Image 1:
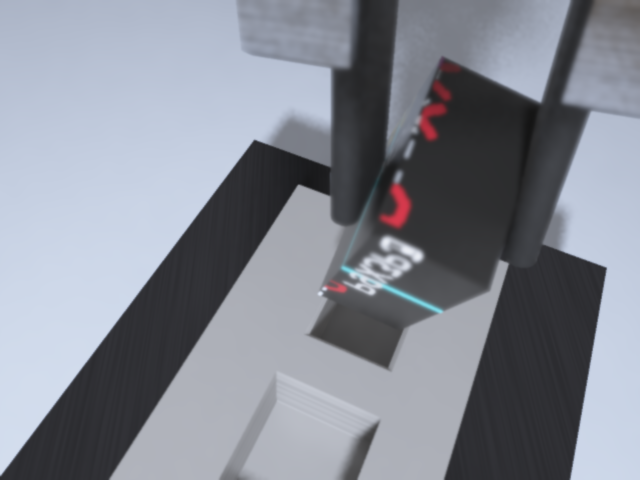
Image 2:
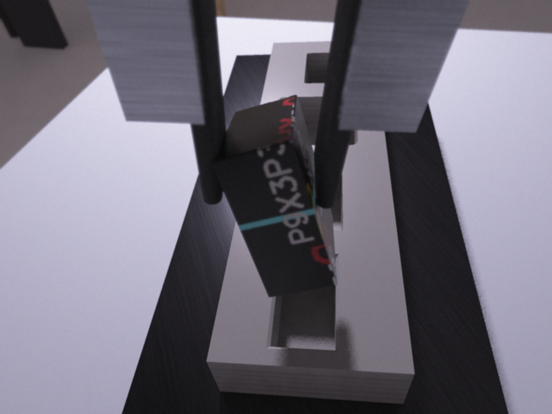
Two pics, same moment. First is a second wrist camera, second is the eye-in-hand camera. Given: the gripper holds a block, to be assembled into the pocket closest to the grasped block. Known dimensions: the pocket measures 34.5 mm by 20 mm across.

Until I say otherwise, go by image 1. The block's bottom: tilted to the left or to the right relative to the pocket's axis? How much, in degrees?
12° left
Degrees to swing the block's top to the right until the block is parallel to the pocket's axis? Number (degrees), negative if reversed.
-12
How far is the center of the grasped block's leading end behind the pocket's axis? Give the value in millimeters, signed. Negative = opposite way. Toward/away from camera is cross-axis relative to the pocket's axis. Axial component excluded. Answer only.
-1.3
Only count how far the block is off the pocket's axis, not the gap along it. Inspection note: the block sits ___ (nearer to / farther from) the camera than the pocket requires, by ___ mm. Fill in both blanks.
Nearer to, 1.3 mm
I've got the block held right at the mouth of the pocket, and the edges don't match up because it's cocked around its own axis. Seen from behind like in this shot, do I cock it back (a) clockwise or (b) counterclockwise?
a
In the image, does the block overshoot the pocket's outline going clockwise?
No.
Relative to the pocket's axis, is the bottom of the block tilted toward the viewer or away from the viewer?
Away
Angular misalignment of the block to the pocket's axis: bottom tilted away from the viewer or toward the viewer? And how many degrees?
17° away
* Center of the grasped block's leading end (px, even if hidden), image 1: (384, 243)
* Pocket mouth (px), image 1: (374, 291)
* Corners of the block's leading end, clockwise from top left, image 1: (373, 165), (444, 197), (397, 328), (320, 293)
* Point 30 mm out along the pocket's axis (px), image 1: (393, 216)
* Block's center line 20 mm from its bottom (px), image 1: (416, 213)
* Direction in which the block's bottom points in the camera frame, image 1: [-0.18, 0.28, 0.94]
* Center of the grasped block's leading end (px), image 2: (304, 253)
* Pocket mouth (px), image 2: (305, 297)
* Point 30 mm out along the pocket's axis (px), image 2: (302, 240)
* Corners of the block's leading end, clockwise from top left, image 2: (279, 229), (331, 217), (335, 285), (271, 297)
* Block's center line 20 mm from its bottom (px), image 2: (284, 197)
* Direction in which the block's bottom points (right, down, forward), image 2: [0.30, 0.82, 0.48]
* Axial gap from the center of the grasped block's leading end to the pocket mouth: 22.0 mm
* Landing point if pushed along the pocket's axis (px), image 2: (306, 293)
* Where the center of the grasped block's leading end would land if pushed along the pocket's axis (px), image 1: (372, 295)
